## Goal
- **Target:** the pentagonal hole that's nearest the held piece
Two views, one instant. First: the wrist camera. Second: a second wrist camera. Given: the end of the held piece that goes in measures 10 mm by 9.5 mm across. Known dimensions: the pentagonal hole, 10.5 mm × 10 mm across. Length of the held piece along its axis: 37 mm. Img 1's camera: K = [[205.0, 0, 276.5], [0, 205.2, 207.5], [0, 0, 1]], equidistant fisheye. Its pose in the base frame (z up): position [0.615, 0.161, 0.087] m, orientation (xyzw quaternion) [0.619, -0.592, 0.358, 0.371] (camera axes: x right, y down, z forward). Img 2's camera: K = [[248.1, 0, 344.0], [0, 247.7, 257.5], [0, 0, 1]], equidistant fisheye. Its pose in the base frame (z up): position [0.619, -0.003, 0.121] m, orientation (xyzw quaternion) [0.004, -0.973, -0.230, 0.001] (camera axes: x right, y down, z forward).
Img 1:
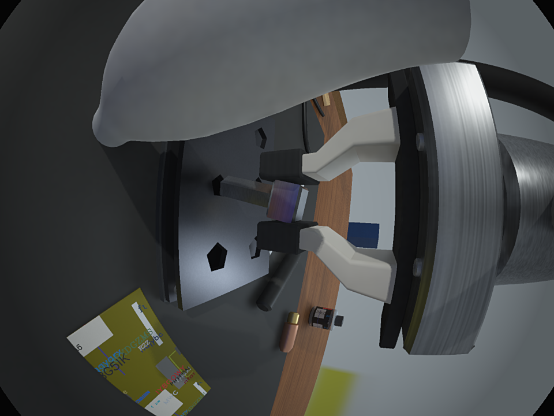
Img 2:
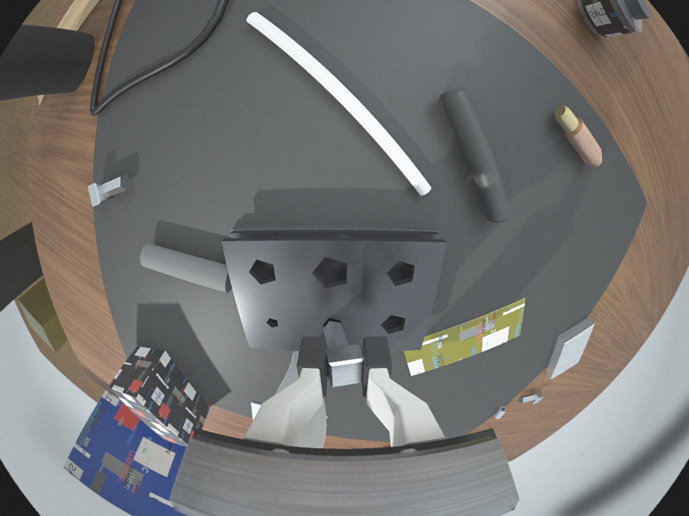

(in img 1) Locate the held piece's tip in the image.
[225, 186]
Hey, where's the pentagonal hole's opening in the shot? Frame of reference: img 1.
[219, 186]
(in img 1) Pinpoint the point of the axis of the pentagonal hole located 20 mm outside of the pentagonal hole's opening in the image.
[254, 184]
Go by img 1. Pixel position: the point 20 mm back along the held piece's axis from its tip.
[264, 195]
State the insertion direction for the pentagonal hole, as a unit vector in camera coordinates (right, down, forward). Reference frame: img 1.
[-0.88, -0.04, 0.47]
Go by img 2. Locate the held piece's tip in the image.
[332, 328]
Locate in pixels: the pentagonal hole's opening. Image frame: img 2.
[332, 325]
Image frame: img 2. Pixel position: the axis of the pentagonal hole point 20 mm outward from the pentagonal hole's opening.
[331, 351]
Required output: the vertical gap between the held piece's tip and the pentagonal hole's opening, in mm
3.4
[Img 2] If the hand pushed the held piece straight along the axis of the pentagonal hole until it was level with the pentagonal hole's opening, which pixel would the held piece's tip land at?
[333, 324]
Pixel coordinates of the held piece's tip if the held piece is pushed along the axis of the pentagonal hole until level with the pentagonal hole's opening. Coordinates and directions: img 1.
[220, 186]
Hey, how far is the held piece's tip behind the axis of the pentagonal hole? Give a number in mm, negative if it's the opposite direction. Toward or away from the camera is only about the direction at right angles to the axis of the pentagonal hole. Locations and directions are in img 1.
0.6
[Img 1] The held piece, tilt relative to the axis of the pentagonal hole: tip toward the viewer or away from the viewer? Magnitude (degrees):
8° toward
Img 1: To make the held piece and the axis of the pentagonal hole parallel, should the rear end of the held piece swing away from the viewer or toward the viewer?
Toward
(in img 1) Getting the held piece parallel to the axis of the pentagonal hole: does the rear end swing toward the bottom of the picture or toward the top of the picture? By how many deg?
13° up
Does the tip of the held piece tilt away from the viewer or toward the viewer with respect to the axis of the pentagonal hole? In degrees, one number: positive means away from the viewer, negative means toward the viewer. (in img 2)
10
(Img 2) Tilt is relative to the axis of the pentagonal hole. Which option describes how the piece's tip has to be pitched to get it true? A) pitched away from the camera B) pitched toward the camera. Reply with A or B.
B
